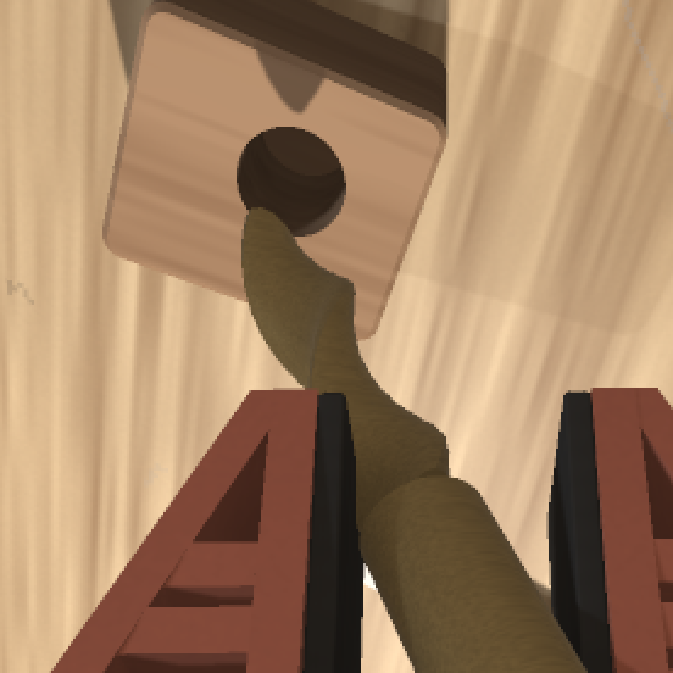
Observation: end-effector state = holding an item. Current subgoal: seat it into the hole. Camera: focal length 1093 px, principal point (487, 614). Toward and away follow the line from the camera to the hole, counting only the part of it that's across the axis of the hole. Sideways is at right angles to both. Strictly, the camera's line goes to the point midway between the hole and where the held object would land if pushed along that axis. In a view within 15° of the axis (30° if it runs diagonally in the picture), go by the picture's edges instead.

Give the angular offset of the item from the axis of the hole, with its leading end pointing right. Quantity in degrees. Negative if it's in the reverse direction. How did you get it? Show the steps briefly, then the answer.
Leading end at (276, 249)
50 mm back along its center line: (444, 570)
If it were straight, that would be at (185, 549)
The difference has a component of 255.6 px right
At about 14.64 px/mm, that's 255.6 / 14.64 = 17.5 mm
Its tail end leans asin(17.5 / 50) = 20° that way, so its leading end points left
Answer: -20

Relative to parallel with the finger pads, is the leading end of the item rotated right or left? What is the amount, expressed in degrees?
20° left

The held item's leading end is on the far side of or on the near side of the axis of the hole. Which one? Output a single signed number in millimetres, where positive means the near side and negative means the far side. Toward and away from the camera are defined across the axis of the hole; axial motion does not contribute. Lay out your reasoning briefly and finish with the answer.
Leading end at (276, 249), hole at (291, 183)
Gap along the axis ≈ 15.4 mm
Pushed straight in, it lands at (292, 195)
Its miss has a component of 10.4 px to the far side
Scale that way ≈ 8.8 px/mm
Offset = 10.4 / 8.8 = 1.2 mm
Answer: -1.2
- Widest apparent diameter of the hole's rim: 116 px
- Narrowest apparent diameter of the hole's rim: 103 px
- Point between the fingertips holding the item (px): (455, 459)
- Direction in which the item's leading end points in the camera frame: [-0.37, -0.67, 0.64]
